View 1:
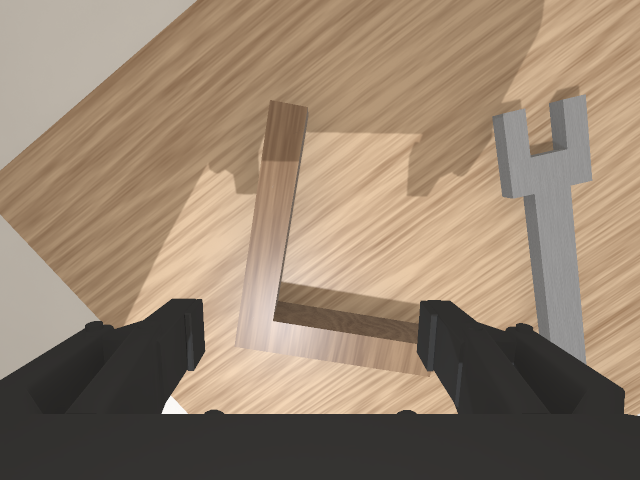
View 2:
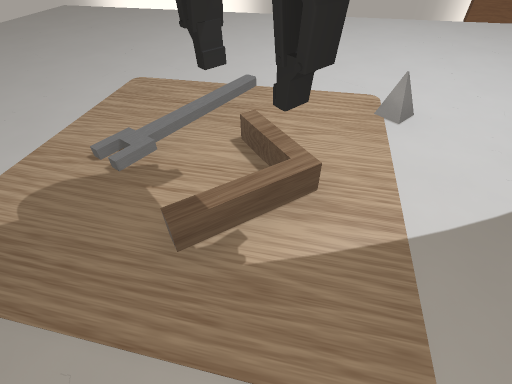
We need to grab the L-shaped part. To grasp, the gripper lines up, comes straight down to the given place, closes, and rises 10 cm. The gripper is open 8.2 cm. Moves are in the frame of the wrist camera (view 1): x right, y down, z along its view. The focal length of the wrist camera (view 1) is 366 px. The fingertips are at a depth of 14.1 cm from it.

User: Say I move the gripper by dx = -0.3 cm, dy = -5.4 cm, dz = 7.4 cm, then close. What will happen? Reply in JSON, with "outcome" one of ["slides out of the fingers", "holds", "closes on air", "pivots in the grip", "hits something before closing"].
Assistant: {"outcome": "holds"}

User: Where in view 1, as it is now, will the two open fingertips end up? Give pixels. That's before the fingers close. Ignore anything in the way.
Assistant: (238, 203) and (378, 205)

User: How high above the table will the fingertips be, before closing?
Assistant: 2.2 cm

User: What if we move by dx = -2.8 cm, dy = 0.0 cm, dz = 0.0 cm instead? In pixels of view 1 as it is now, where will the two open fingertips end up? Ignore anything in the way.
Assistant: (130, 325) and (345, 326)

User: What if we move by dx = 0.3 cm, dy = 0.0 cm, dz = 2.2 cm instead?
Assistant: (227, 313) and (411, 314)
